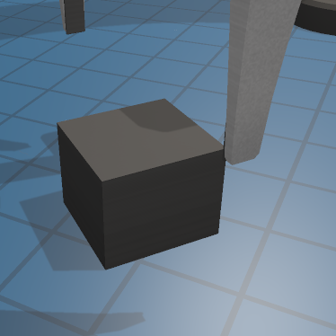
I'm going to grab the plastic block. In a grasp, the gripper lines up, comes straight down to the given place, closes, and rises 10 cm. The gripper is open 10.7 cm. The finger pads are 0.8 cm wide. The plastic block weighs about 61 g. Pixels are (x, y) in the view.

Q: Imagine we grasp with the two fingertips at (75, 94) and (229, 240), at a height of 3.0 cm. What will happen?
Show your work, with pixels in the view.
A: Way in: clear.
The fingers overlap it by 0.6 cm from their tips.
Width at the pads: 4.2 cm
Once gripped, the pads press on it head-on.
Weight: about 61 g
Center of mass: (137, 177), 0.1 cm horizontally from the middle of where it's gripped
The pads can hold that.
Answer: It's held firmly, and lifts cleanly.
